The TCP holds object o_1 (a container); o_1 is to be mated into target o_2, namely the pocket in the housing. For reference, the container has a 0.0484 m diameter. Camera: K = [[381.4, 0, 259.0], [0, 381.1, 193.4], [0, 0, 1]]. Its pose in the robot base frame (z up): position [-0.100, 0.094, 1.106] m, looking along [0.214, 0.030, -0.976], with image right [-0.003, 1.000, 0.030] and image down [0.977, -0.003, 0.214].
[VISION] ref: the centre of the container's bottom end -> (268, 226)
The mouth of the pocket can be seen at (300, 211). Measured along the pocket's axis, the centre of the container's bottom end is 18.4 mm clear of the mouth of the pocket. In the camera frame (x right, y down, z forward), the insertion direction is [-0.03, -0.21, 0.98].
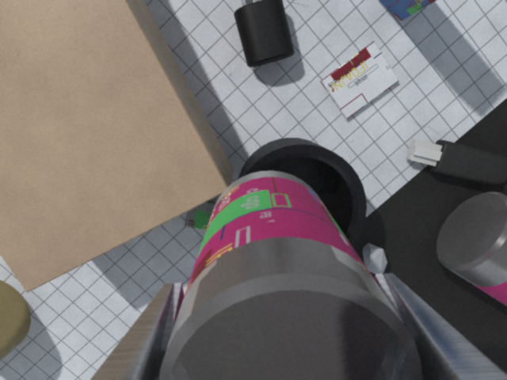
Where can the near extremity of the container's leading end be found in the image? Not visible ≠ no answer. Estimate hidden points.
(251, 177)
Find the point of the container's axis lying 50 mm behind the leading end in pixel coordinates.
(276, 282)
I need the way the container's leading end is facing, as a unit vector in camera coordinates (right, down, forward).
[-0.02, -0.25, 0.97]
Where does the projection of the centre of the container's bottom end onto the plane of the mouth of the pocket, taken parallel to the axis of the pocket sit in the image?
(266, 214)
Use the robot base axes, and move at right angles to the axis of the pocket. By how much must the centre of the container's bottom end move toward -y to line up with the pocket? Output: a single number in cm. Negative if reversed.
-1.59
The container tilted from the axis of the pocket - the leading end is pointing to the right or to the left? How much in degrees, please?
Right, 1°
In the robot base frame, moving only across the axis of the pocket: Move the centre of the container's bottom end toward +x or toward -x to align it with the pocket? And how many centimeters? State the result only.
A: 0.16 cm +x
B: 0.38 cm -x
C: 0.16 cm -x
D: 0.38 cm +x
C
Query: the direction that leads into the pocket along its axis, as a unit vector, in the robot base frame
[0.00, 0.00, -1.00]
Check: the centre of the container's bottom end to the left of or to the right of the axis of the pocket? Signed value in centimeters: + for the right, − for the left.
-1.55
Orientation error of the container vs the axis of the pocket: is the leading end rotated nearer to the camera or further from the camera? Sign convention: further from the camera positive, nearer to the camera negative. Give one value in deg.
-2
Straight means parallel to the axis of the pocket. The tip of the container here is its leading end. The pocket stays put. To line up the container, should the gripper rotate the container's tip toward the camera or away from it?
Rotate the tip 2° away from the camera.
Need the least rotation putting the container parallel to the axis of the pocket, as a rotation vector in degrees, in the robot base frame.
[0, -2, 0]
